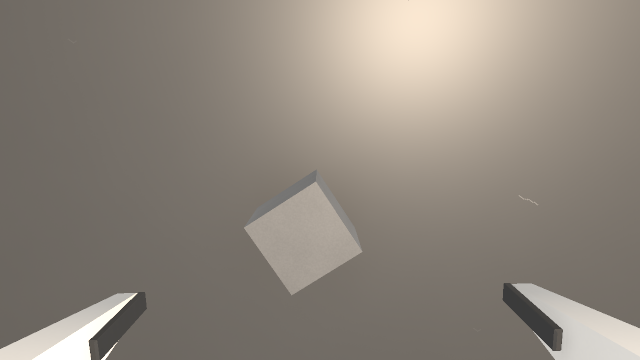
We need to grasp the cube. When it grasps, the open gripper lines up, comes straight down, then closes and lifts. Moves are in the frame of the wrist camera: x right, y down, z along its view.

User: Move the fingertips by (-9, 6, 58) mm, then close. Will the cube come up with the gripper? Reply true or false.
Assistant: false

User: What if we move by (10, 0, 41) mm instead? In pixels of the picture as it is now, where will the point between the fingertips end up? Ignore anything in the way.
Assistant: (348, 264)

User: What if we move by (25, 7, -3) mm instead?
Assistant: (412, 322)

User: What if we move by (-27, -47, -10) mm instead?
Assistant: (222, 131)

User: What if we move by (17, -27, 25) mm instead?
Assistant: (371, 199)
